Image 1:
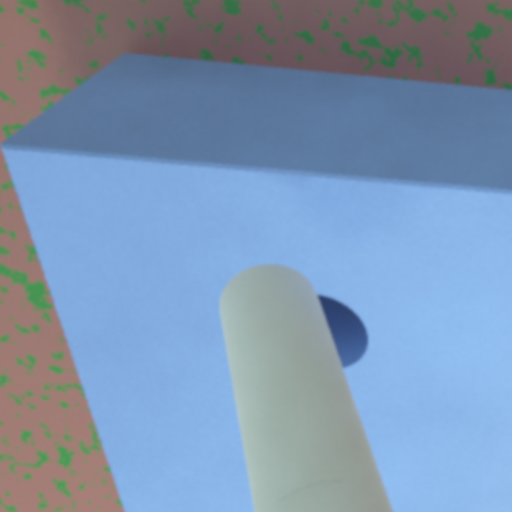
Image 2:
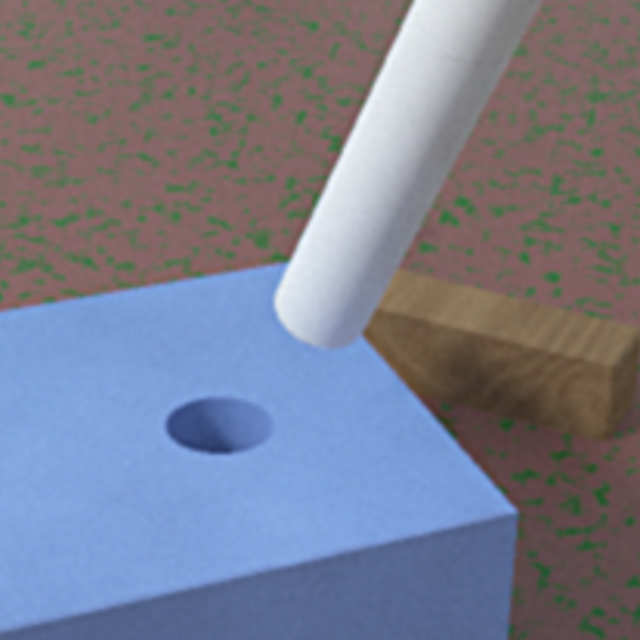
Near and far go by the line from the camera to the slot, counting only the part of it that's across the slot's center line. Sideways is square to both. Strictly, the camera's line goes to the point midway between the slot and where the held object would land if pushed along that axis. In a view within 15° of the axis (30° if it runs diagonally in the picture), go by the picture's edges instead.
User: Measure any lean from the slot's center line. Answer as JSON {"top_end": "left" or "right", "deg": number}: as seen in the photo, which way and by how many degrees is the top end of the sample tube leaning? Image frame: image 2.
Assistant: {"top_end": "right", "deg": 17}
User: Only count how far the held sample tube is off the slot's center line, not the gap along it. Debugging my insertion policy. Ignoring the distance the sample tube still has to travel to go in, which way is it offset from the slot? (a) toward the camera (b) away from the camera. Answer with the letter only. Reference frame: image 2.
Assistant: b
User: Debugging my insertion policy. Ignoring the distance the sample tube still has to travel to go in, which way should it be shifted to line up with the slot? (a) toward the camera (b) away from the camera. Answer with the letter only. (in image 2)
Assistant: a
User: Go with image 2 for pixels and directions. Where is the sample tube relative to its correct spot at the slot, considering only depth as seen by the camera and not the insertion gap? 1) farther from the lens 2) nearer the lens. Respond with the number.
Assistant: 1
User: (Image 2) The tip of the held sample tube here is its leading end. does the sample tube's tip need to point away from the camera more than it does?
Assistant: no
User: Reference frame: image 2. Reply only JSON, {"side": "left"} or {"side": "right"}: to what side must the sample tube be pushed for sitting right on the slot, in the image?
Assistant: {"side": "left"}
